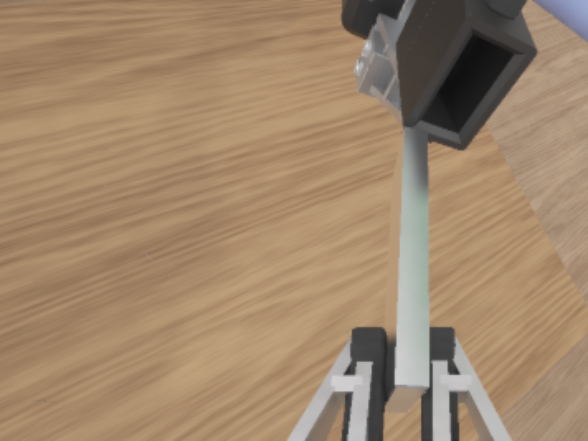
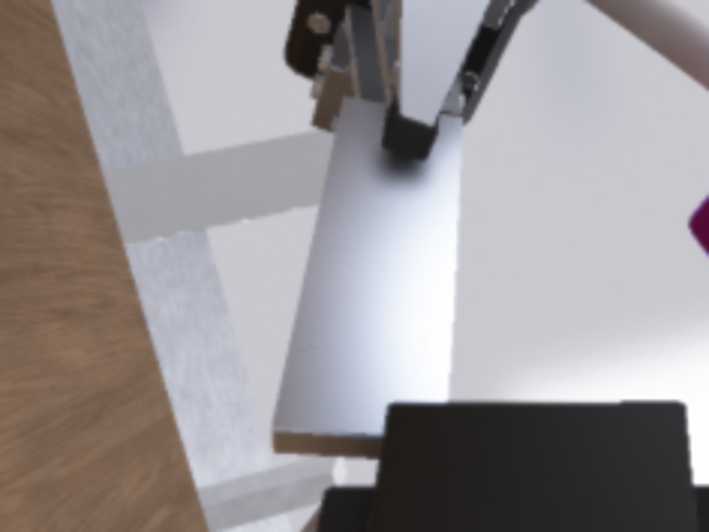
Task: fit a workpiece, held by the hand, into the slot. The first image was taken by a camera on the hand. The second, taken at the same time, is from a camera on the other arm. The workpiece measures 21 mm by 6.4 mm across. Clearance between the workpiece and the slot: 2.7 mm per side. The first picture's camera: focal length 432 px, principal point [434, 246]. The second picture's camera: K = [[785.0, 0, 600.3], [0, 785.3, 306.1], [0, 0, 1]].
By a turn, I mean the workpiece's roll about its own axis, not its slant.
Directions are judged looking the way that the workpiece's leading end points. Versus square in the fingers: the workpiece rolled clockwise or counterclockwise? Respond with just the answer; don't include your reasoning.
Clockwise

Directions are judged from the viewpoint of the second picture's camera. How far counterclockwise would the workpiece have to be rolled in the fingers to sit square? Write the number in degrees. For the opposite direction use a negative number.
-12.4
